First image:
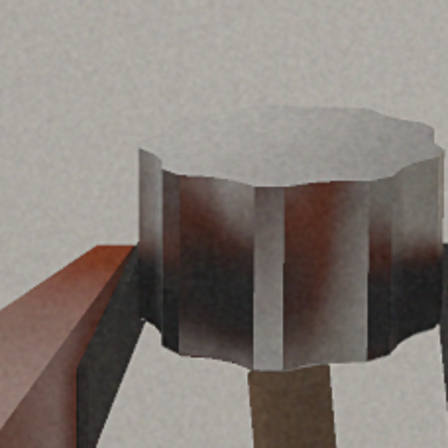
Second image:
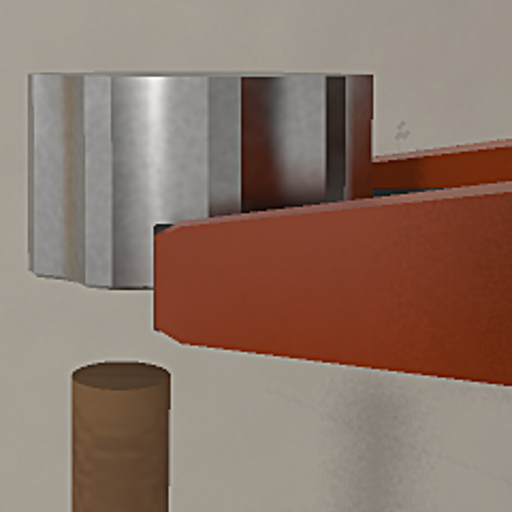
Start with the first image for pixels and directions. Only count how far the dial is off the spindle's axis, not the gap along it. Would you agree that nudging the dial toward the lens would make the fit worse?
Yes
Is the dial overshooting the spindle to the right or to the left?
right
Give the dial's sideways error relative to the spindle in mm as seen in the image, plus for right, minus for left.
+0.8 mm
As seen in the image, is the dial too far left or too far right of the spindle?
Too far right
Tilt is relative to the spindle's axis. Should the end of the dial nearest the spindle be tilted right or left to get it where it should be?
right
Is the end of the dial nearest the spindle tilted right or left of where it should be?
left
